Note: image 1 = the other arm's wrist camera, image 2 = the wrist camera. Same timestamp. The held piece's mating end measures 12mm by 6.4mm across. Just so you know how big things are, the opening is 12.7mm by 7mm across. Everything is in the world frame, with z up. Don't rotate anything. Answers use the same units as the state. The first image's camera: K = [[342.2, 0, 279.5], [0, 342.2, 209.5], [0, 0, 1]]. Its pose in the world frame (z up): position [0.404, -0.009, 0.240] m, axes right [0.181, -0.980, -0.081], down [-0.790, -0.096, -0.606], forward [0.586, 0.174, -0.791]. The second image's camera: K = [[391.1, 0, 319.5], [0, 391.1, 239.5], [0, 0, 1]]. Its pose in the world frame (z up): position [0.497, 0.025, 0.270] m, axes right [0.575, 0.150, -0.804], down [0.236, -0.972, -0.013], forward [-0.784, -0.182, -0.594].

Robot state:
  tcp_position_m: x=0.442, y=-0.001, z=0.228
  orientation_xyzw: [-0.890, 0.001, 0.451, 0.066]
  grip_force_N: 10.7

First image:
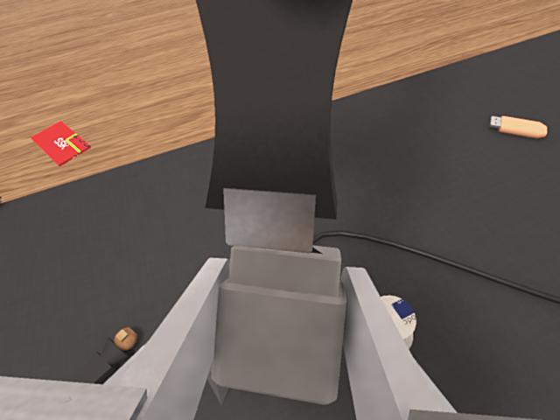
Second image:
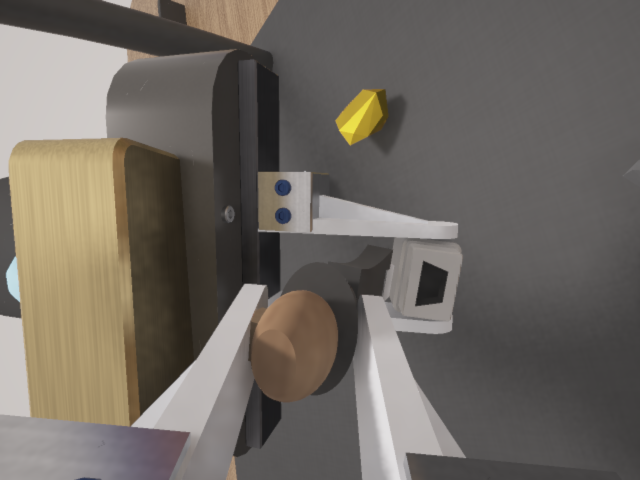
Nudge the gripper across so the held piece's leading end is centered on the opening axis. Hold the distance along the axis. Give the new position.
x=0.451, y=-0.002, z=0.217
